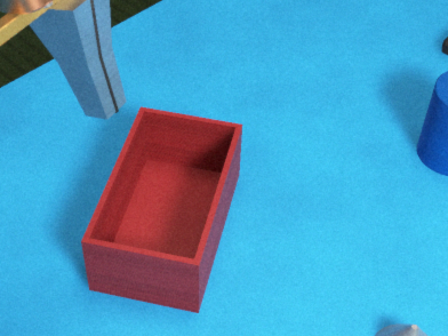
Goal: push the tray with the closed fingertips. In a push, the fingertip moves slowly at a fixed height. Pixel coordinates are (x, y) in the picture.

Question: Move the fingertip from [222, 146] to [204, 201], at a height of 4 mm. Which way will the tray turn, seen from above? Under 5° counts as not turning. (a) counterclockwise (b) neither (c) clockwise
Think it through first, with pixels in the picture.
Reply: In the picture, it goes mostly down.
The center of mass is at [168, 210]. Projected to the push's height, it's at [168, 225].
The push's line passes right of the center of mass.
Pushing down, right of the center of mass, turns it clockwise.
Answer: c
